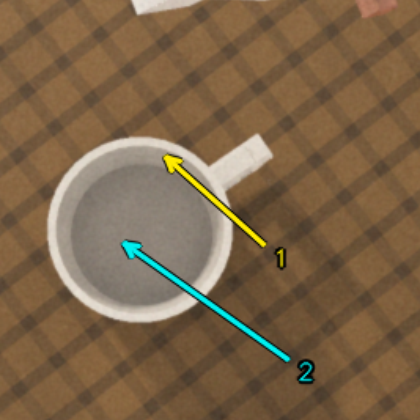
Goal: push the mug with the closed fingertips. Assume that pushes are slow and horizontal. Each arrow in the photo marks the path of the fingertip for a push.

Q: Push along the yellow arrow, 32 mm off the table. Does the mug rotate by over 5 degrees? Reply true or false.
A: true
